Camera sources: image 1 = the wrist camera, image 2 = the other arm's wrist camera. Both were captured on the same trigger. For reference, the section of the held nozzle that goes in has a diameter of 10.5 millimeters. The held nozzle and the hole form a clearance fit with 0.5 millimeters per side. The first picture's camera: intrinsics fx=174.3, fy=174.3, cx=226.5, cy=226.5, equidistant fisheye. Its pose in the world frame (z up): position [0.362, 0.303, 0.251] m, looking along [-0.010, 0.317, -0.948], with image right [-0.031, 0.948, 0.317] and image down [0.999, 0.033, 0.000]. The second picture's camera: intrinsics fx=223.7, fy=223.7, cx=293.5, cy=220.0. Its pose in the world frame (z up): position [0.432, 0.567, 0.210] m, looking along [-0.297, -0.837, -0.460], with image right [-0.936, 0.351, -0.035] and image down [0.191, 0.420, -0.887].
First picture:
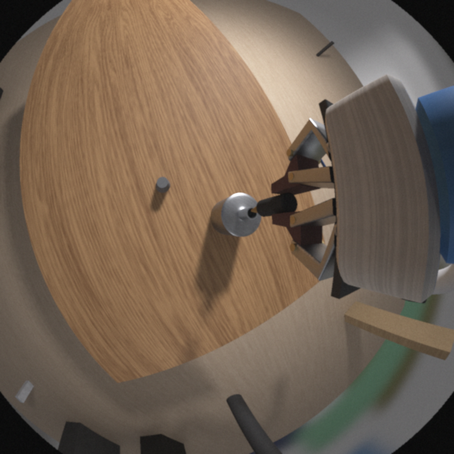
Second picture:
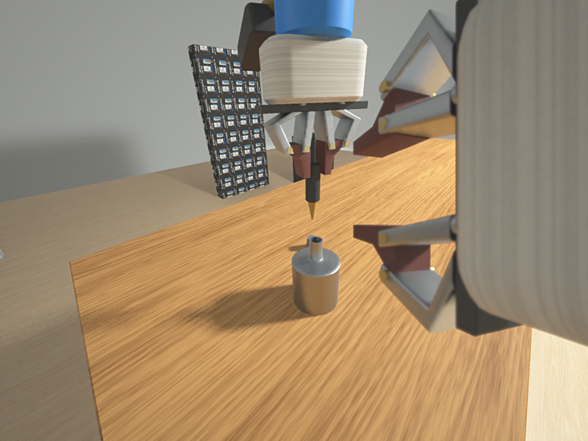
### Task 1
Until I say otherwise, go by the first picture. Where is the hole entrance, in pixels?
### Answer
[252, 213]
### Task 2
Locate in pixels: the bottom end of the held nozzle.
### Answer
[252, 210]
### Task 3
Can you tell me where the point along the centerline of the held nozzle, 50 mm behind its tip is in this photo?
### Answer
[283, 204]
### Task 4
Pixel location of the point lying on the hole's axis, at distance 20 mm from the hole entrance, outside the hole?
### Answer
[261, 211]
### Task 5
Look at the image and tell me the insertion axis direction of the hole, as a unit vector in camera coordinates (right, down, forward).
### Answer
[-0.32, 0.00, 0.95]
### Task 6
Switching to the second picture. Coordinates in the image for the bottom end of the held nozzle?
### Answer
[312, 219]
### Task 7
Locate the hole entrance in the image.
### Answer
[316, 239]
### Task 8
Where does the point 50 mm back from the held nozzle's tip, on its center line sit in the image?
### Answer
[312, 172]
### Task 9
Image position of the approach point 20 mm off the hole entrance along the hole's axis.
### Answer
[316, 223]
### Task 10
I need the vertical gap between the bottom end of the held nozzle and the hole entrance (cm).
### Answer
2.0 cm
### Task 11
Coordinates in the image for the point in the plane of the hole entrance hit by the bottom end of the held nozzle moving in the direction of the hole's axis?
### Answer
[312, 235]
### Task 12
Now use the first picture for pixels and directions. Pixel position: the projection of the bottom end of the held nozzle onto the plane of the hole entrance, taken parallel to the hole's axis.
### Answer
[243, 212]
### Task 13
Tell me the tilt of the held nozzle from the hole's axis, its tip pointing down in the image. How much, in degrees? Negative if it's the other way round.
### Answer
0
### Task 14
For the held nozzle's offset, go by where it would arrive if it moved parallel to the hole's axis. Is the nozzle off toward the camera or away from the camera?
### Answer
toward the camera
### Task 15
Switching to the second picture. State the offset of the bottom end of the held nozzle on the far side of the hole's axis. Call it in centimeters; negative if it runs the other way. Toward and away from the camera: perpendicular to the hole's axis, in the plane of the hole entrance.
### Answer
+0.9
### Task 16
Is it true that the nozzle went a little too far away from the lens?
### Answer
Yes
